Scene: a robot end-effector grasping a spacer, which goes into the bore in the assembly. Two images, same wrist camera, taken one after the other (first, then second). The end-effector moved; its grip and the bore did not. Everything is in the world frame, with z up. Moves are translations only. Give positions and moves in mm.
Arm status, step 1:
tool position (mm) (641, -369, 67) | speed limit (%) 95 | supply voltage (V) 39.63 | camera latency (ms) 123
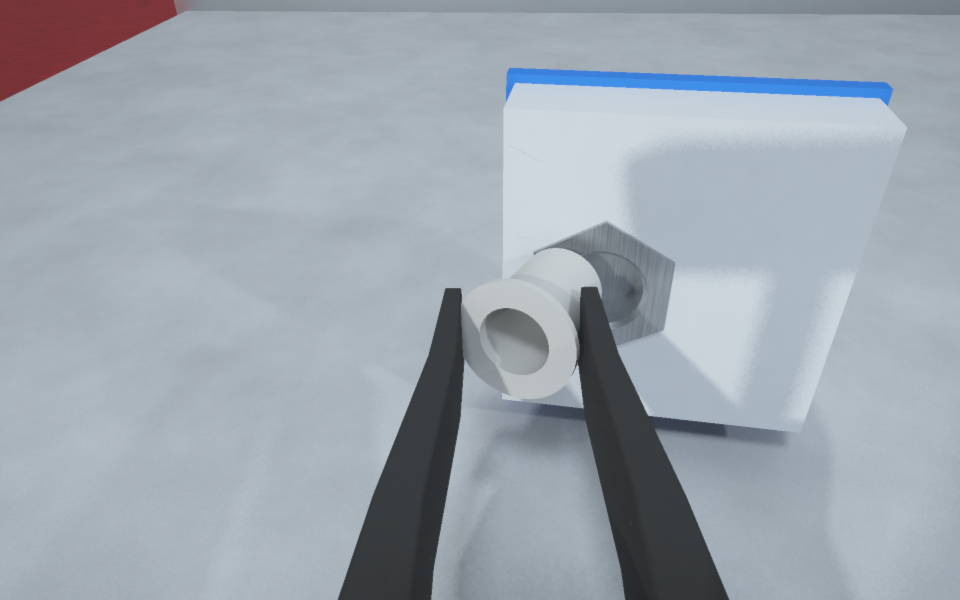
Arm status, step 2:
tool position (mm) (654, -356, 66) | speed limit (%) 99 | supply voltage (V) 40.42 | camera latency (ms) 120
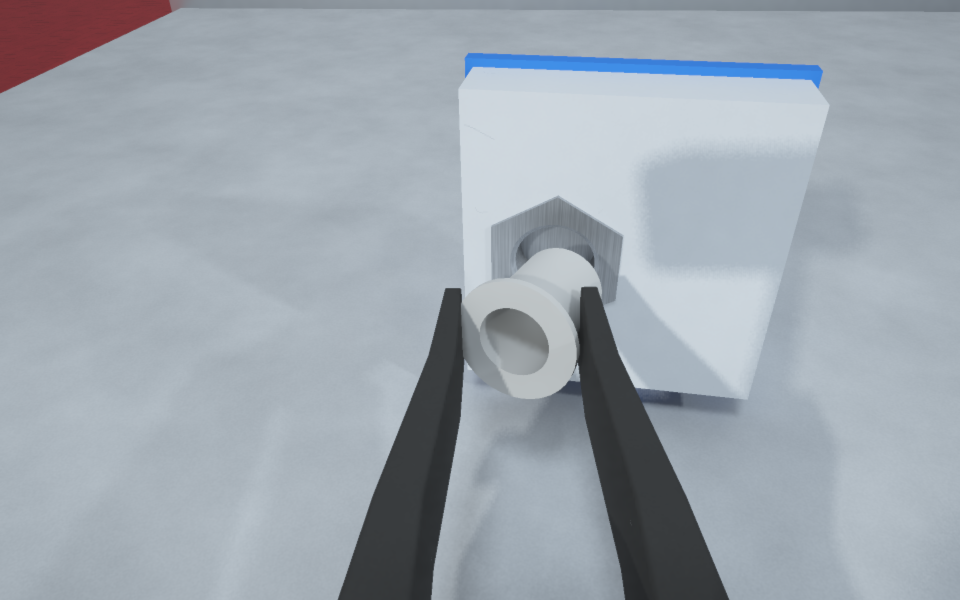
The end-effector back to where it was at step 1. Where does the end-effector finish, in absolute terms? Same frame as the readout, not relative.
(641, -369, 67)
